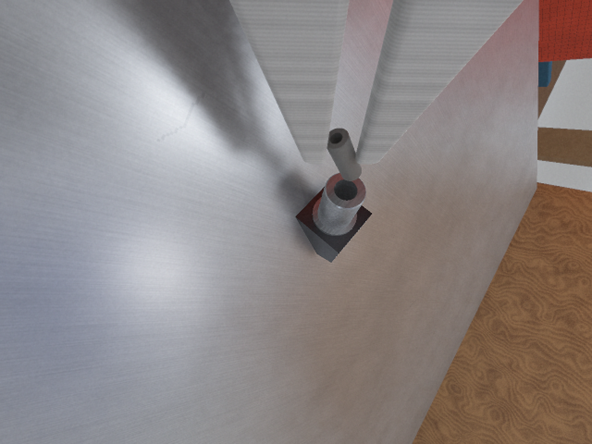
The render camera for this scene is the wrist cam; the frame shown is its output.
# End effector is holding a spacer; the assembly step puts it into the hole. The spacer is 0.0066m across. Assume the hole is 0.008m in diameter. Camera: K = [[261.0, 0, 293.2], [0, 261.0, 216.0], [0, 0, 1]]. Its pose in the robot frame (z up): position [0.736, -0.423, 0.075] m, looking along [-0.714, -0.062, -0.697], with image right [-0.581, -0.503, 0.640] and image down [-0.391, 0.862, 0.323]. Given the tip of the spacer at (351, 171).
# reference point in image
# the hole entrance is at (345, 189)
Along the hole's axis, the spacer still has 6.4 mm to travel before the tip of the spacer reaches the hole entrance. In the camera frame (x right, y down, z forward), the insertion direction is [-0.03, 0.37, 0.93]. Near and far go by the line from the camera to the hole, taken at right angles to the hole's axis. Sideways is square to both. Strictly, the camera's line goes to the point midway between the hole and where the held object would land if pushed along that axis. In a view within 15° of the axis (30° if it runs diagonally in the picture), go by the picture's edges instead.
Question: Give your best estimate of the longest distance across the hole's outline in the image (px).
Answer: 24
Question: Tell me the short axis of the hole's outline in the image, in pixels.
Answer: 21
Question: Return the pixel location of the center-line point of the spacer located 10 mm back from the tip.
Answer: (343, 155)
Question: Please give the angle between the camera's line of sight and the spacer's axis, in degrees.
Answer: 31
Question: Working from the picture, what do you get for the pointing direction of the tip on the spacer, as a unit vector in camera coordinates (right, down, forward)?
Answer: [0.40, 0.32, 0.86]
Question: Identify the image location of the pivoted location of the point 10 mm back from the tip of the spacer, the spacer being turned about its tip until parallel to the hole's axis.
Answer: (359, 153)
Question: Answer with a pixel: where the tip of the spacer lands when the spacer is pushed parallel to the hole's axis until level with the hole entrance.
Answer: (347, 181)
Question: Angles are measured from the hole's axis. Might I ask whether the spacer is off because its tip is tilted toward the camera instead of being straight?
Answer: No
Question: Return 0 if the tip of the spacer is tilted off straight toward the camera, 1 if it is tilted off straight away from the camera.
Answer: 1
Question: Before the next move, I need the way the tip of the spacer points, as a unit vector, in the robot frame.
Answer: [-0.97, 0.02, -0.23]
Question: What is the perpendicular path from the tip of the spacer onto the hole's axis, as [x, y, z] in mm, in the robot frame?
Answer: [0.1, 2.9, 1.3]
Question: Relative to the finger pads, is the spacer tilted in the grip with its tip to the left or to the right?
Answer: Right
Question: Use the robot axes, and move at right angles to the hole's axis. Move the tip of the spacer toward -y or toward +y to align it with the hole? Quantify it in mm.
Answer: 2.9 mm +y
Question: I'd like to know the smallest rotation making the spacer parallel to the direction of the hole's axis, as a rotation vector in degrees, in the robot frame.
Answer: [3, -20, -15]
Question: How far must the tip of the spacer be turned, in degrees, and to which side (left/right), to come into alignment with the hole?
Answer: 22 degrees, left
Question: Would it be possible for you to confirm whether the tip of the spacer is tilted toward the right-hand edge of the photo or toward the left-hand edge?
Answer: It is tilted toward the right-hand edge.
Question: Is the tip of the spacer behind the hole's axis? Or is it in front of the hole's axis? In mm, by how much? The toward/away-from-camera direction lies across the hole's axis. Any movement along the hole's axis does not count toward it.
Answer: 3.1 mm behind
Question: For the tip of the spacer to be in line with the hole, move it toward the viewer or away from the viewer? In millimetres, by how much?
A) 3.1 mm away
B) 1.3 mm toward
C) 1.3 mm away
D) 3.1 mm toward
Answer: D
